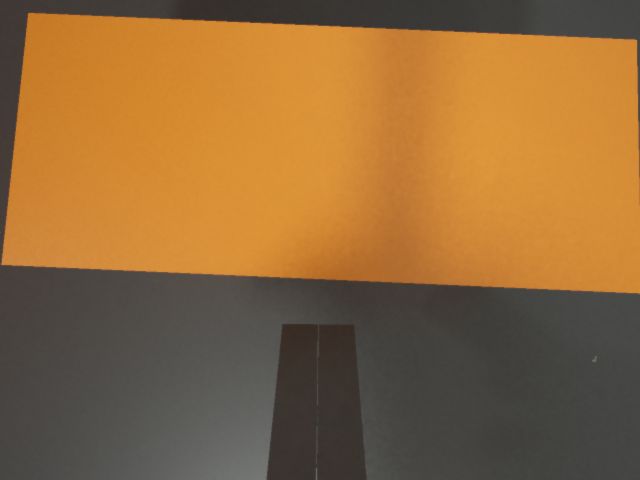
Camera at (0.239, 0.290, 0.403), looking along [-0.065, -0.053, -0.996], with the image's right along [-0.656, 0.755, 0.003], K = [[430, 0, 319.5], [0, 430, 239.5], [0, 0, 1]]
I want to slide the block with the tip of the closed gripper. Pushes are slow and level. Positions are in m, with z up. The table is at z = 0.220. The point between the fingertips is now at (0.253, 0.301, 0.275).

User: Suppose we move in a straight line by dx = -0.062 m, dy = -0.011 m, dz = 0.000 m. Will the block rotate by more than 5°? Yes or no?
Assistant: Yes

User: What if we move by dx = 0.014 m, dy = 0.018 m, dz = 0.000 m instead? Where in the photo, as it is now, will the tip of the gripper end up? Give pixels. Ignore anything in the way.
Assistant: (331, 414)

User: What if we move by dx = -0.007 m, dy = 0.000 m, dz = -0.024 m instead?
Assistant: (331, 311)

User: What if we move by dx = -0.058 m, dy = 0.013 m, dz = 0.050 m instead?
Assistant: (578, 177)

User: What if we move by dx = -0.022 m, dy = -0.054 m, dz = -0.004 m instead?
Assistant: (234, 165)

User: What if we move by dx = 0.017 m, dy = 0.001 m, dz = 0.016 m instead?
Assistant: (276, 400)

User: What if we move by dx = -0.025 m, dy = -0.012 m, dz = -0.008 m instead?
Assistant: (342, 247)
